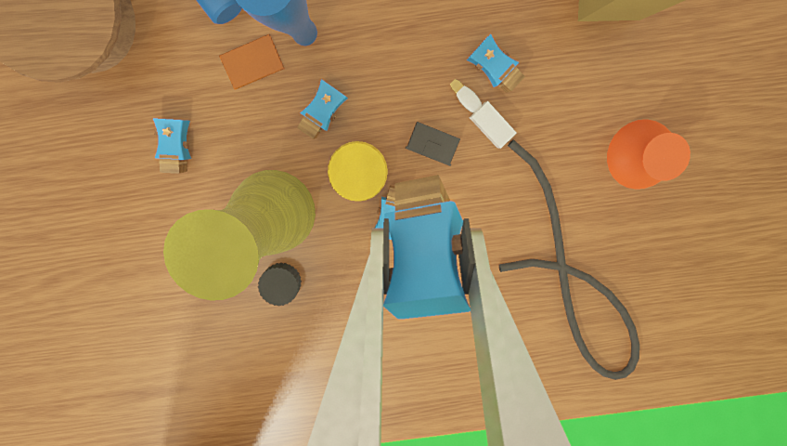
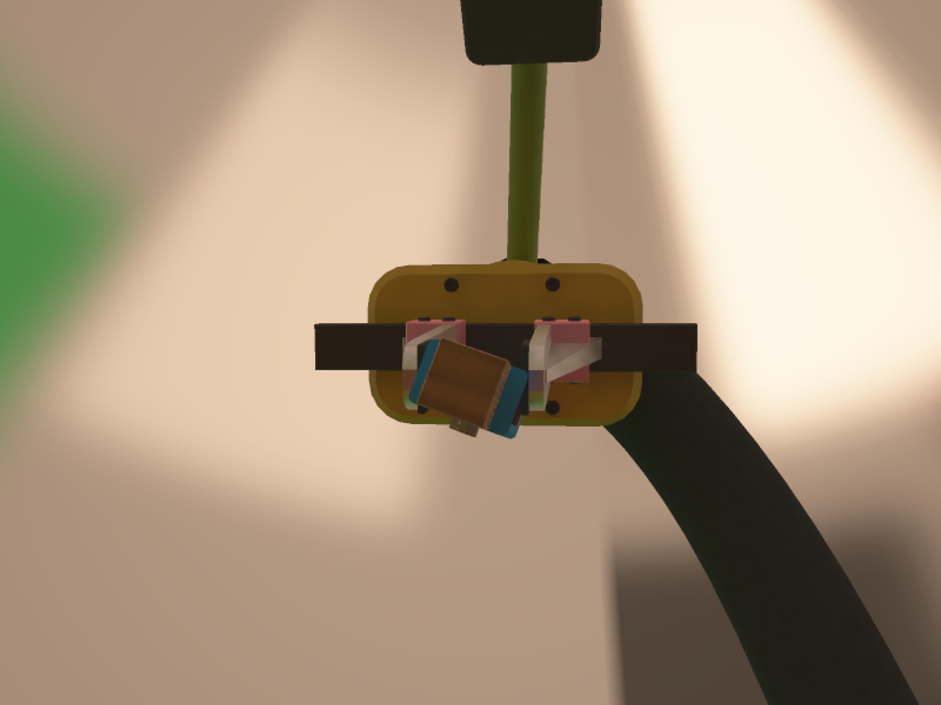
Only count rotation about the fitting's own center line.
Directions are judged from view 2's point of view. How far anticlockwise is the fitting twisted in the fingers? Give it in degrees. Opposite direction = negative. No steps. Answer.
-20

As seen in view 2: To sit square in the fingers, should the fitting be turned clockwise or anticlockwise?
anticlockwise

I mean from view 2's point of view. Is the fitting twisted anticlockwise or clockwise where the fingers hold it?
clockwise
